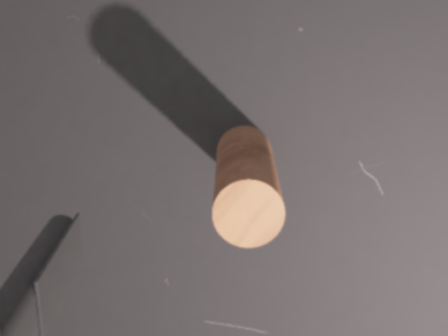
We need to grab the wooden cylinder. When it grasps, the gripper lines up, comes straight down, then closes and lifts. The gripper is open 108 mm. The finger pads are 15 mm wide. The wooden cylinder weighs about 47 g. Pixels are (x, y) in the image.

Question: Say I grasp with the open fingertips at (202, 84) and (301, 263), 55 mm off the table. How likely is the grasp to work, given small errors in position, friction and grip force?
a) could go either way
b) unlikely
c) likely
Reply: c
